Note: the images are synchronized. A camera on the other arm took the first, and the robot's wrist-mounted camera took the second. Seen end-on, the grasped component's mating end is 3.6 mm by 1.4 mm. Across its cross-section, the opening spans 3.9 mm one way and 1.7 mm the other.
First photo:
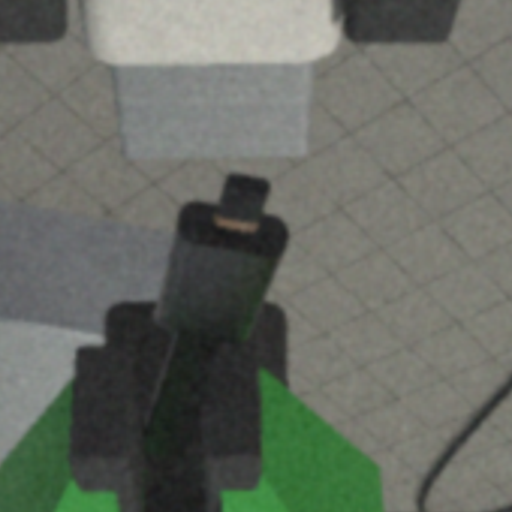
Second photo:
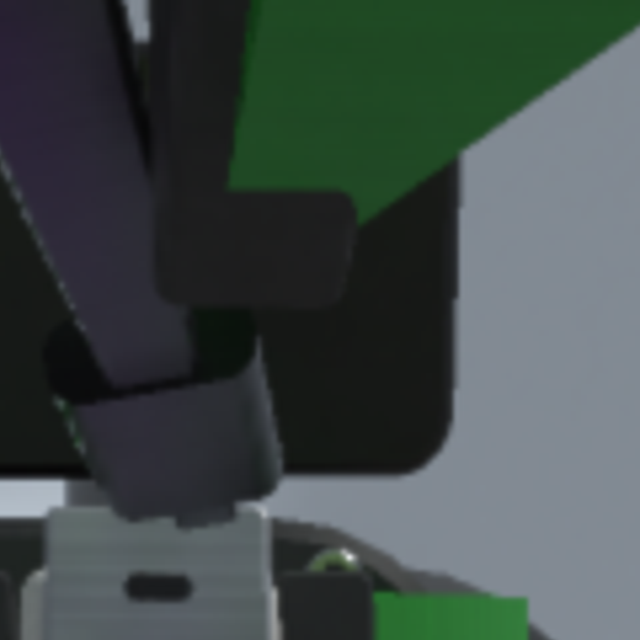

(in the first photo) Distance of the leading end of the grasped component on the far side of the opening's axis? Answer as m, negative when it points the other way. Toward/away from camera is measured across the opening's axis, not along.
0.000
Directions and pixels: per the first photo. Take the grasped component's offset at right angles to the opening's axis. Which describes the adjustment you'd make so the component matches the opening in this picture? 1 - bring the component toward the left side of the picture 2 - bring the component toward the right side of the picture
1
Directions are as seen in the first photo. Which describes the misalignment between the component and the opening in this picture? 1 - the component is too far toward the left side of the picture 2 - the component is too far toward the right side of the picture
2
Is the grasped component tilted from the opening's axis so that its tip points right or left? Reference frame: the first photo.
right
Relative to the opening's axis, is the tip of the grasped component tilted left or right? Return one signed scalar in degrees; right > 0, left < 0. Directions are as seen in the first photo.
9
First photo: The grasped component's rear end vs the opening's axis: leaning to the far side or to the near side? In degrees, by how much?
far side, 16°
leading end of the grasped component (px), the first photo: (248, 183)
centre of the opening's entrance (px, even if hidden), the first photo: (216, 106)
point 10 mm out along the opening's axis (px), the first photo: (219, 202)
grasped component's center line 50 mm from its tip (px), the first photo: (178, 395)
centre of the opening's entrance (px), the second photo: (158, 586)
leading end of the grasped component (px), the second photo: (206, 514)
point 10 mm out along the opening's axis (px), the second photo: (167, 495)
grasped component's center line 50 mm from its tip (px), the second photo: (73, 124)
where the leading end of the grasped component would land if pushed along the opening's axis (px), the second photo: (197, 583)
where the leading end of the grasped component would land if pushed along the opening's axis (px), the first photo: (247, 108)
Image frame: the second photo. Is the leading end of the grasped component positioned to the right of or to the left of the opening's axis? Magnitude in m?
right, 0.002 m
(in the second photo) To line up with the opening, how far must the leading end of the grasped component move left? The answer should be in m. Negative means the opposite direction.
0.002
